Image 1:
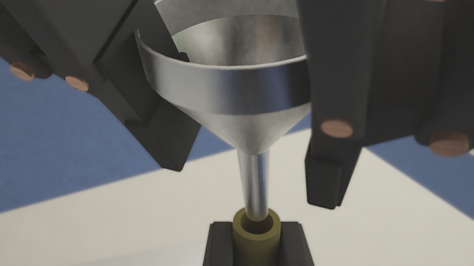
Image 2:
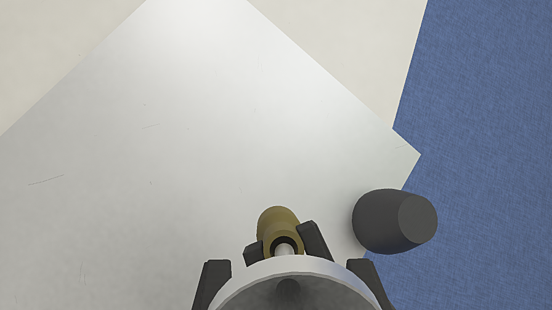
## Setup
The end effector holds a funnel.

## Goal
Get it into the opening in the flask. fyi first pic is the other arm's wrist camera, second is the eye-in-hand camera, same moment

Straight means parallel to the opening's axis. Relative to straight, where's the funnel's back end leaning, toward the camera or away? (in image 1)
It's leaning toward the camera.
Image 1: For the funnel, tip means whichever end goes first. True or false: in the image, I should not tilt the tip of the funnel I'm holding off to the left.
False
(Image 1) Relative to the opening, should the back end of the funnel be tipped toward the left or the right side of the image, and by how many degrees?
Toward the right side, 4 degrees
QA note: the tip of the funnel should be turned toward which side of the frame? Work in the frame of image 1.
Left
